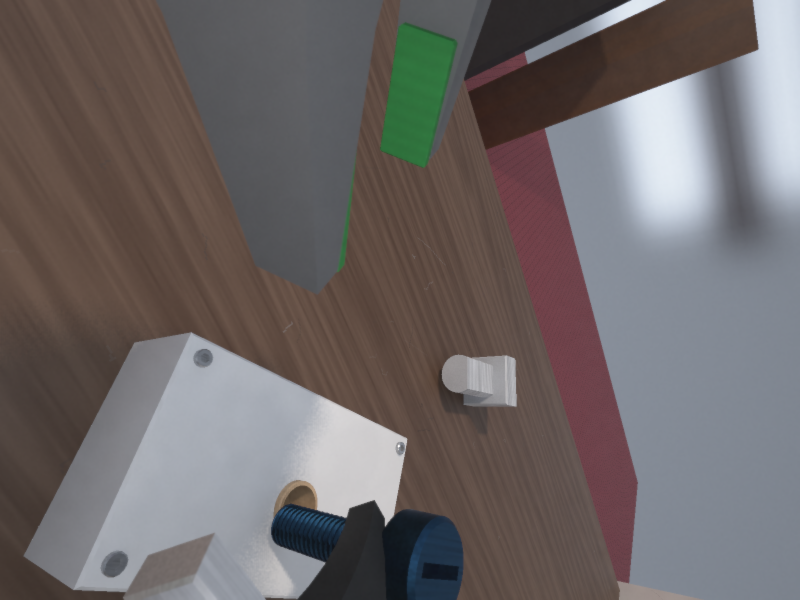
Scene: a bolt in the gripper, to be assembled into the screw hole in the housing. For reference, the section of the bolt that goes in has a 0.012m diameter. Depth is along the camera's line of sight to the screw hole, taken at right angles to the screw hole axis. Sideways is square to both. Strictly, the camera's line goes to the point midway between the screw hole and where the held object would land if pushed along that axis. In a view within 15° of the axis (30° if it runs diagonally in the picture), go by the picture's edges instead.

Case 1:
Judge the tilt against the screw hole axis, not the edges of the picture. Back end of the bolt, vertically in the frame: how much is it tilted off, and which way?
2°, down
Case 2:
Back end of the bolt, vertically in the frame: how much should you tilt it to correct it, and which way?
2°, up
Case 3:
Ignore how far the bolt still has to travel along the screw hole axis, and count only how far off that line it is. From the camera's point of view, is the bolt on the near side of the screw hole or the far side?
The near side.
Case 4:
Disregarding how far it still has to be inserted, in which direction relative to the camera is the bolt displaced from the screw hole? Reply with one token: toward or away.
toward
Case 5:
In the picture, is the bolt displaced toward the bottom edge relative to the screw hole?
Yes
